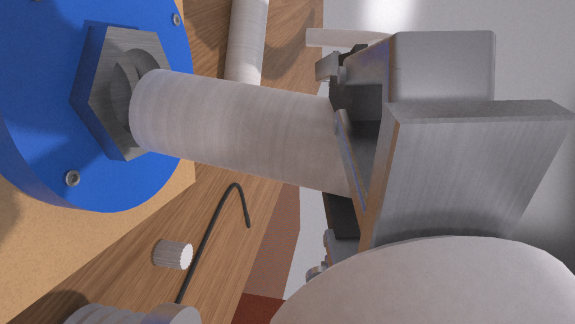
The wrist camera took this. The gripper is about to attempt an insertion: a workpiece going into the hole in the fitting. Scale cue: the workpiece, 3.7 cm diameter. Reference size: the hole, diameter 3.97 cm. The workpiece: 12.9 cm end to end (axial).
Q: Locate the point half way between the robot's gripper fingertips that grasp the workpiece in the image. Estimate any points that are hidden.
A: (341, 140)

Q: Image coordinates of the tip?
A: (158, 110)

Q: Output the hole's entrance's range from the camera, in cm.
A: 16.5 cm

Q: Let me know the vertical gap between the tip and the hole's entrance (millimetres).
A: 9

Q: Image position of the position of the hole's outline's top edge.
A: (141, 49)

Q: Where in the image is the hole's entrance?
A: (142, 94)

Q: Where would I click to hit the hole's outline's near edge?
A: (110, 91)

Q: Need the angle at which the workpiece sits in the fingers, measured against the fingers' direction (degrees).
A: 71

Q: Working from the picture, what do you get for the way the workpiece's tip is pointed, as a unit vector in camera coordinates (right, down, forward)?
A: [-0.95, -0.21, 0.21]

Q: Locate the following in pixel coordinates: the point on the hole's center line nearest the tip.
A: (160, 95)

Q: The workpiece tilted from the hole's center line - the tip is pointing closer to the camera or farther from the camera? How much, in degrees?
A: 2° farther

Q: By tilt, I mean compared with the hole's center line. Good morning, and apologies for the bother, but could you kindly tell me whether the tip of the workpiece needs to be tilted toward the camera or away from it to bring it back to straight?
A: Toward

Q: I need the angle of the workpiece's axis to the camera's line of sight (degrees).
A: 55

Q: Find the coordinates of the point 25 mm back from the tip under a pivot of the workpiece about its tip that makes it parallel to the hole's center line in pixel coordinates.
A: (209, 114)

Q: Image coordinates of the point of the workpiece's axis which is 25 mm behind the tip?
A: (208, 121)

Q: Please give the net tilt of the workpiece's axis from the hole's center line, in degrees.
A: 7
